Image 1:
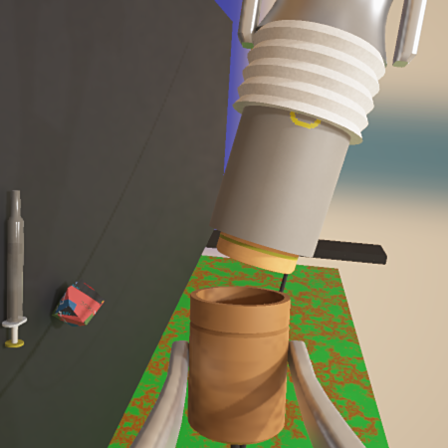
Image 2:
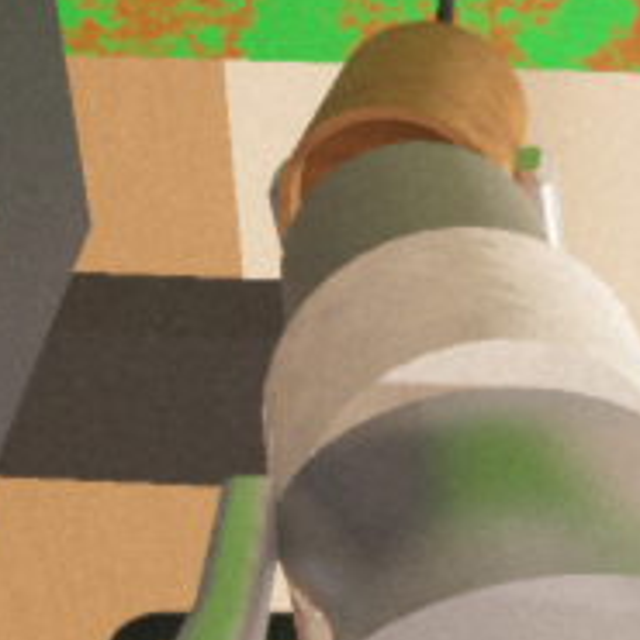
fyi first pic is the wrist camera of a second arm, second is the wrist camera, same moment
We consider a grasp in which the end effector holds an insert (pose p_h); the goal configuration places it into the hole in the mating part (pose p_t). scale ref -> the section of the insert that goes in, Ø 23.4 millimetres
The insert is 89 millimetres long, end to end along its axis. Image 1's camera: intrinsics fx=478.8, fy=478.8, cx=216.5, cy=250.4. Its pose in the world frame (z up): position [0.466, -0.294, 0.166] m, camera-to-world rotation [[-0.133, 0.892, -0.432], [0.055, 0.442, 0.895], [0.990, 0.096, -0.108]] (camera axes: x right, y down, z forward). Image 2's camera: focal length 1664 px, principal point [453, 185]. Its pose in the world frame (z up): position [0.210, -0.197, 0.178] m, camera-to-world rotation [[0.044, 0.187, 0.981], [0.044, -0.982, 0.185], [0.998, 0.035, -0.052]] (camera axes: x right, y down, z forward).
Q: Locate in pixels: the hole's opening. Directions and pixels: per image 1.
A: [240, 295]
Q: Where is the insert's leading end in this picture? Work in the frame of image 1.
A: [254, 261]
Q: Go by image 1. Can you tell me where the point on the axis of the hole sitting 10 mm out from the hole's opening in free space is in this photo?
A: [241, 261]
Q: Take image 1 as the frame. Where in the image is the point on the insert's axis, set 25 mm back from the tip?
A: [279, 177]
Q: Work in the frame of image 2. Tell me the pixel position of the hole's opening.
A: [390, 214]
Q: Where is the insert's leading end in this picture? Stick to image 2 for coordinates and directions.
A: [407, 246]
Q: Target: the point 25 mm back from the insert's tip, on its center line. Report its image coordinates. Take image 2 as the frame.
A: [435, 336]
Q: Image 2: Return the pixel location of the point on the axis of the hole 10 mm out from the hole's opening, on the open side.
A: [377, 246]
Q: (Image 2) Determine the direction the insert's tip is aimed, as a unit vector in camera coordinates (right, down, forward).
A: [-0.14, -0.35, 0.93]
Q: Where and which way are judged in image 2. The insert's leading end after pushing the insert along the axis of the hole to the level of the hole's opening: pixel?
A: [419, 214]
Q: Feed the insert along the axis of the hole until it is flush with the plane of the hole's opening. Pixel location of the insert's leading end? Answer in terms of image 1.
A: [252, 295]
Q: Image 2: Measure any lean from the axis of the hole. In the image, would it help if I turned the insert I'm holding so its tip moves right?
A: Yes
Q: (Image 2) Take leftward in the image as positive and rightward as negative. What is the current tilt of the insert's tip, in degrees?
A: 14°
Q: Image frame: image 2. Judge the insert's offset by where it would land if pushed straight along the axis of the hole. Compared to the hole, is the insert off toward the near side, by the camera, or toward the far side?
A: Toward the near side, 1.4 mm.
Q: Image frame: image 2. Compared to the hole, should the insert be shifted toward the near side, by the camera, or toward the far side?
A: Toward the far side, 1.4 mm.
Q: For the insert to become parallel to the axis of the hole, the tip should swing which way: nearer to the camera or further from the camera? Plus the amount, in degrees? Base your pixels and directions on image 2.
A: 6 degrees nearer
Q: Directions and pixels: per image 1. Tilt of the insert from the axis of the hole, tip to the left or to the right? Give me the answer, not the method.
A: Left
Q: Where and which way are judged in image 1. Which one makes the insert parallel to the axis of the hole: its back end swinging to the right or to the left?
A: Left
